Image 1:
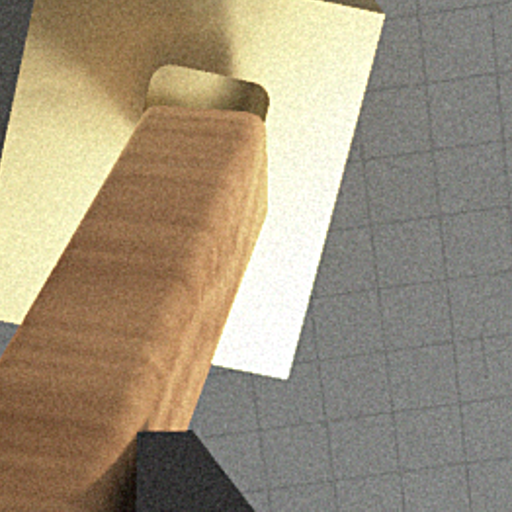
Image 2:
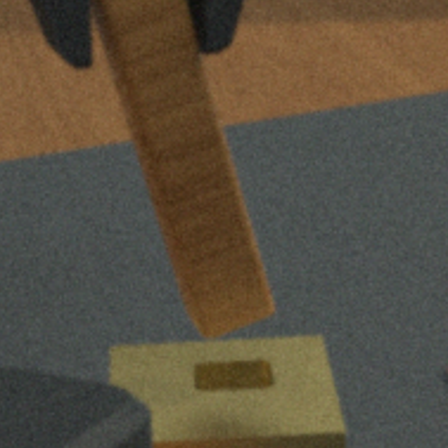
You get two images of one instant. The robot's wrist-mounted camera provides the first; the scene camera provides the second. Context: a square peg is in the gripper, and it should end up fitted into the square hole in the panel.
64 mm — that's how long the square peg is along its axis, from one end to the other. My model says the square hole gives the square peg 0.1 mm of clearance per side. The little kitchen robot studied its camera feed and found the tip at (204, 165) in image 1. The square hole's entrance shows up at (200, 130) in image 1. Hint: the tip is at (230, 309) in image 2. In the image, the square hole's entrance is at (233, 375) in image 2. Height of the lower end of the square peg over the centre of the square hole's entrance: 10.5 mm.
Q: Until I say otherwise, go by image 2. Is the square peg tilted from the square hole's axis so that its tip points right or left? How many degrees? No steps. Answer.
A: 12° right
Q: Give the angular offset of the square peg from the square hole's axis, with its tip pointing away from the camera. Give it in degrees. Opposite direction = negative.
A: 13
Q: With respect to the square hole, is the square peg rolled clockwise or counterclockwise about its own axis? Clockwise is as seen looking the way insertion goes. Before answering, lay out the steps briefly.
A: Across its tip, its midline runs from (194, 323) to (266, 295)
Matched to the square hole, that would run from (192, 318) to (268, 299)
So it's rolled about 14° counterclockwise
Answer: Counterclockwise
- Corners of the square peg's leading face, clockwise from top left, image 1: (140, 103), (266, 113), (268, 226), (146, 215)
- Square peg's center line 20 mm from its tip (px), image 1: (148, 283)
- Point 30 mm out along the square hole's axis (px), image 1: (214, 248)
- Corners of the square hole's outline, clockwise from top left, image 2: (192, 363), (270, 359), (275, 387), (195, 391)
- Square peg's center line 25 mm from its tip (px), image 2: (187, 167)
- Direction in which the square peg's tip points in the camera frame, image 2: [0.28, 0.82, 0.49]
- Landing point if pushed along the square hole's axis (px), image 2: (233, 375)
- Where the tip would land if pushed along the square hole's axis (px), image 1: (200, 130)
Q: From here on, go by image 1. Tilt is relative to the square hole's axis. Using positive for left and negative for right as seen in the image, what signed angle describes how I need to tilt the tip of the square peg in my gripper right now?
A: 16°
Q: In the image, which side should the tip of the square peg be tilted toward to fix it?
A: Left
